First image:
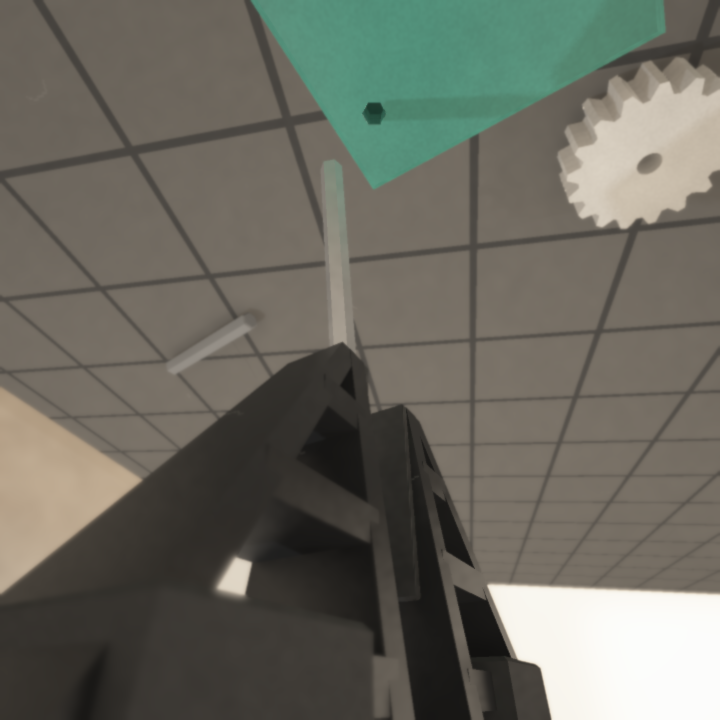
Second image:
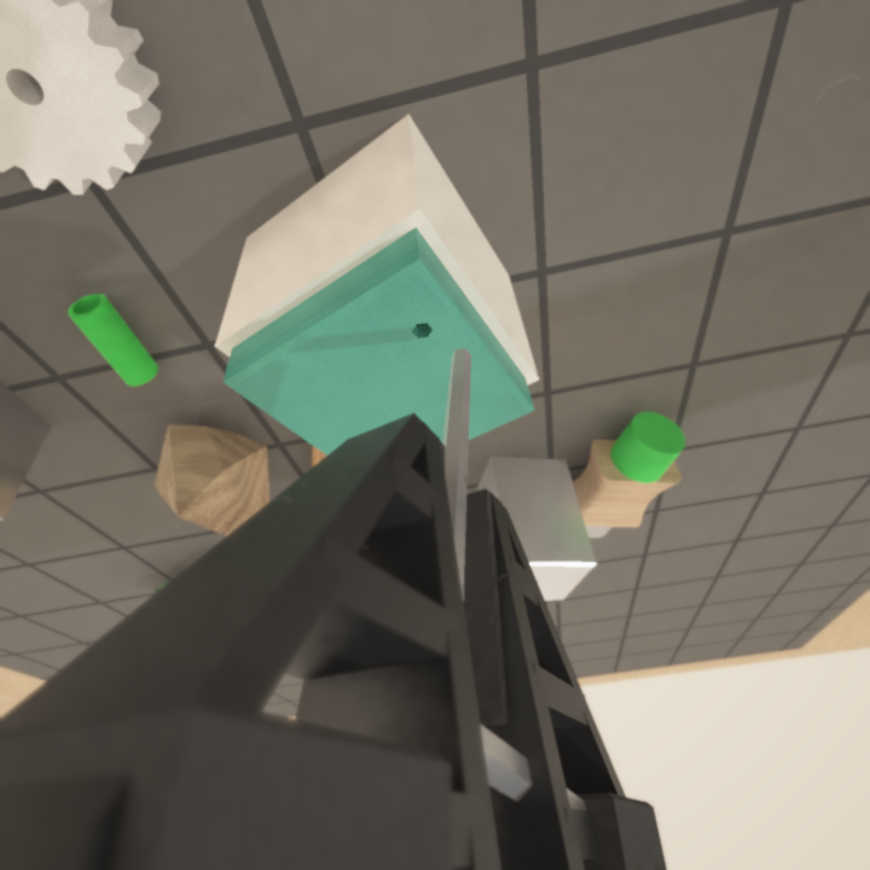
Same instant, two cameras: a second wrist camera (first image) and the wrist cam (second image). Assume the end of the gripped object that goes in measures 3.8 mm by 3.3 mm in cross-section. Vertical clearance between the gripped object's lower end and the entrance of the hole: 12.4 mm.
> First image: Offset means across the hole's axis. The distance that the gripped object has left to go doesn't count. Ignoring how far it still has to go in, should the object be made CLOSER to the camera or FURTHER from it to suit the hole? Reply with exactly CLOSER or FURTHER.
CLOSER
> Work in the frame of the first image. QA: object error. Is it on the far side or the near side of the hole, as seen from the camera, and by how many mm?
Far side, 4.8 mm
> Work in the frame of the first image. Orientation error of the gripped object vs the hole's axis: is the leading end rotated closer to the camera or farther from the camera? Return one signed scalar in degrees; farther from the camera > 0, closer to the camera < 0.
-14
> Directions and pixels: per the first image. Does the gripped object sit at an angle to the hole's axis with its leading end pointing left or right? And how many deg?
Left, 11°
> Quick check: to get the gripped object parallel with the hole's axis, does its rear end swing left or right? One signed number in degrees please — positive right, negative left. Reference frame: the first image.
-11
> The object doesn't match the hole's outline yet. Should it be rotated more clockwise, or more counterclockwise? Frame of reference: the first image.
It should be rotated more clockwise.
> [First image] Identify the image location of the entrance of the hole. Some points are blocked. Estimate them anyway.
(374, 113)
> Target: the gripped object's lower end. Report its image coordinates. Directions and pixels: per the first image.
(331, 166)
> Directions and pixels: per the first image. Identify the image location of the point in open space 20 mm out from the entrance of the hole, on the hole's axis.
(366, 171)
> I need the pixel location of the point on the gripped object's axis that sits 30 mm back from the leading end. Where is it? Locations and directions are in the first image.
(340, 321)
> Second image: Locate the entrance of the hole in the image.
(422, 331)
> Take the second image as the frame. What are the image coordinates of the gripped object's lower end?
(461, 356)
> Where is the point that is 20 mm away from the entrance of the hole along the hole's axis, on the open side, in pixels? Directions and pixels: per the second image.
(429, 400)
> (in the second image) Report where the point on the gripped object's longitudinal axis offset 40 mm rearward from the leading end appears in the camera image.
(451, 495)
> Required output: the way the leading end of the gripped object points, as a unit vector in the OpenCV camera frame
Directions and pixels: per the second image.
[0.07, -0.56, 0.82]
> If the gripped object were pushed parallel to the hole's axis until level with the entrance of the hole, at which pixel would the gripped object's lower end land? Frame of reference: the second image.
(454, 315)
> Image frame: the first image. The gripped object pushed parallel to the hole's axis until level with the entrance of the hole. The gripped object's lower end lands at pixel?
(338, 132)
